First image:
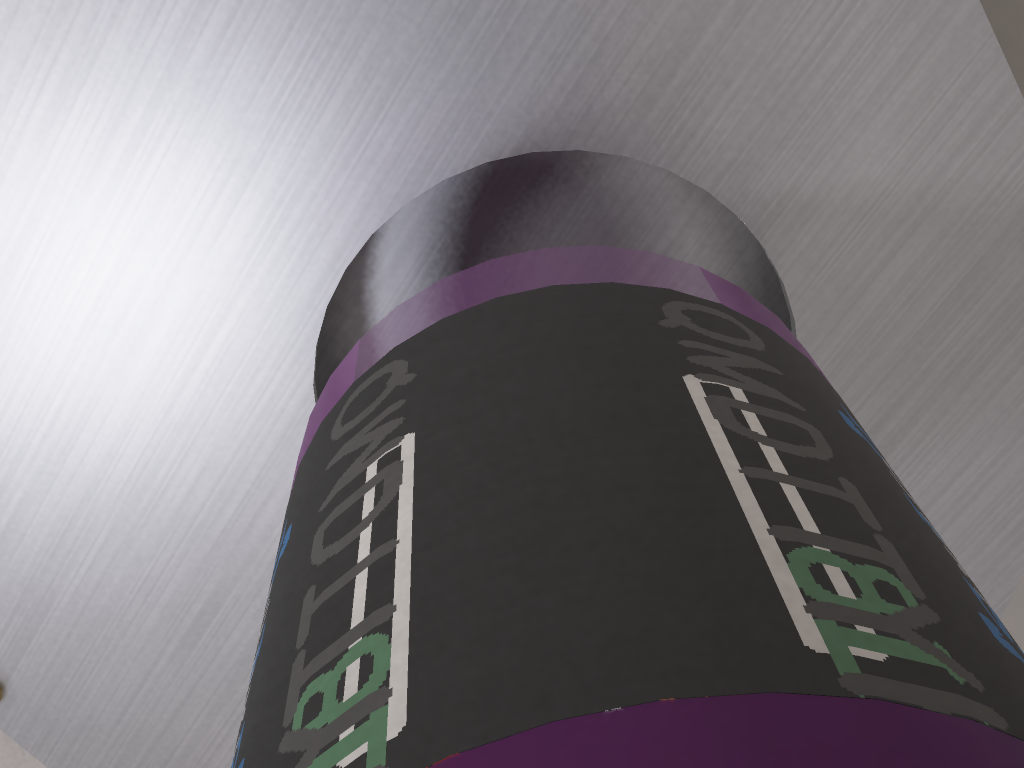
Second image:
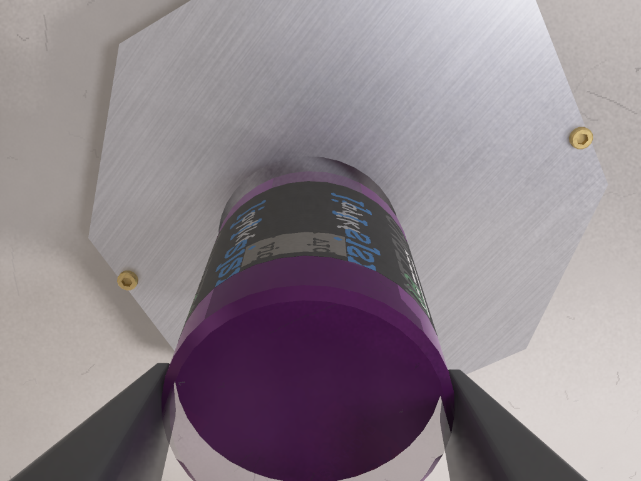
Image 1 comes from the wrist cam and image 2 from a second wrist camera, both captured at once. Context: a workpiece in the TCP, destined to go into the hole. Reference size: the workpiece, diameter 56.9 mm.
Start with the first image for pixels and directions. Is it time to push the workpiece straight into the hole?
Not yet. Tilt the workpiece's rear end 2.1° towards the camera, pivoting on its leading end. Shift the workpiece 1 mm right and 3 mm towards the camera. Then push it straight in.
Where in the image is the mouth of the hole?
(558, 391)
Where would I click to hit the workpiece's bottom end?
(568, 491)
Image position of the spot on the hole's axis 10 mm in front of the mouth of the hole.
(567, 430)
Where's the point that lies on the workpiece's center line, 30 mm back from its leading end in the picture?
(610, 697)
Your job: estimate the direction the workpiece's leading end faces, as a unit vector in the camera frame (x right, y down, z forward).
[-0.06, -0.46, 0.89]
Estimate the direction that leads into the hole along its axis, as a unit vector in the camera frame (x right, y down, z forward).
[-0.06, -0.43, 0.90]
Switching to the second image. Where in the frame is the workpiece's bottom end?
(311, 262)
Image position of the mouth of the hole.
(309, 243)
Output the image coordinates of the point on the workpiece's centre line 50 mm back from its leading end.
(309, 355)
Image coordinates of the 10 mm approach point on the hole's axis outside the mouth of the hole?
(308, 257)
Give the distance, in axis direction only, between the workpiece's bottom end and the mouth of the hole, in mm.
18 mm
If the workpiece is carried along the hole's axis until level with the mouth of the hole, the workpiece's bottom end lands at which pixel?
(312, 236)
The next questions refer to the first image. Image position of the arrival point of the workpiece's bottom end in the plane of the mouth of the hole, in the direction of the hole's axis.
(551, 411)
